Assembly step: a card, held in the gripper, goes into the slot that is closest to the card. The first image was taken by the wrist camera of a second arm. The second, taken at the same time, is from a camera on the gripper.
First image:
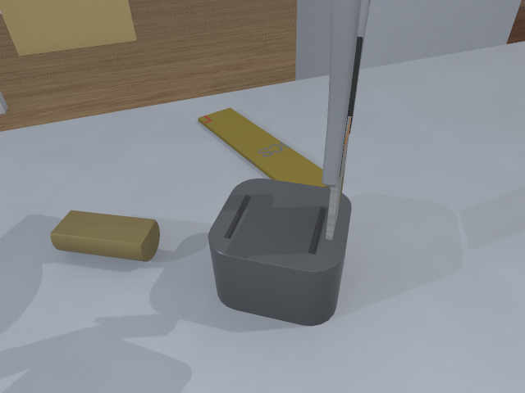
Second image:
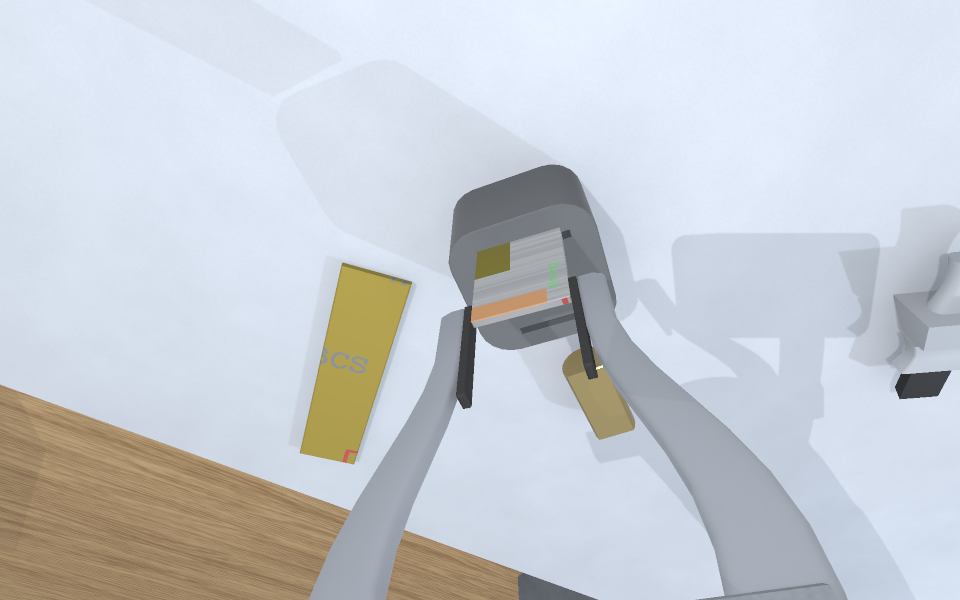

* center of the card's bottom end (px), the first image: x=334, y=217
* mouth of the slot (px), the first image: x=318, y=228
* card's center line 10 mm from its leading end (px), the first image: x=336, y=193
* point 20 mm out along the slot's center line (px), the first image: x=321, y=182
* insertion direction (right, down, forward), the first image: [0.03, 0.79, 0.62]
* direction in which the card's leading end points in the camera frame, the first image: [0.02, 0.81, 0.59]
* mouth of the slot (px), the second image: x=529, y=246
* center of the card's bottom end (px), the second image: x=518, y=242
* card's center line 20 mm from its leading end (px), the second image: x=519, y=283
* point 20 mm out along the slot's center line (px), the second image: x=535, y=284
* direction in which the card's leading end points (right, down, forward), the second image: [0.04, -0.59, 0.80]
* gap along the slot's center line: 4.7 mm
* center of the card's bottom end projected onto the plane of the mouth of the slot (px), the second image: x=517, y=234
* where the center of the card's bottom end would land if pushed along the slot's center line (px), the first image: x=332, y=227

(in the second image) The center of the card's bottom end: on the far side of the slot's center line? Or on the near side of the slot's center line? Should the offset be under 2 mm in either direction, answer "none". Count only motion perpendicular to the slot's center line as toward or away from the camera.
near side

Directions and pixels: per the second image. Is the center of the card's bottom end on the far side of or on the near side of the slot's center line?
near side

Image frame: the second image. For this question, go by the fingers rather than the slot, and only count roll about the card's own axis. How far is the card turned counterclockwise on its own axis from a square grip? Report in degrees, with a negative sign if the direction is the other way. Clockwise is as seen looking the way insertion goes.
0

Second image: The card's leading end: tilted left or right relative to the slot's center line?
right

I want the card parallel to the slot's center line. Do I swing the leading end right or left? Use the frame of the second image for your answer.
left

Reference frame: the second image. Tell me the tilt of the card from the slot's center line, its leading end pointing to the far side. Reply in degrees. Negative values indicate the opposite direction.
0

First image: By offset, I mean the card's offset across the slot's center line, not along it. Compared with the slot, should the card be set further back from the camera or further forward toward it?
Further forward

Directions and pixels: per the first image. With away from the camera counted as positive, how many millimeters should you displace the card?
-1.6 mm
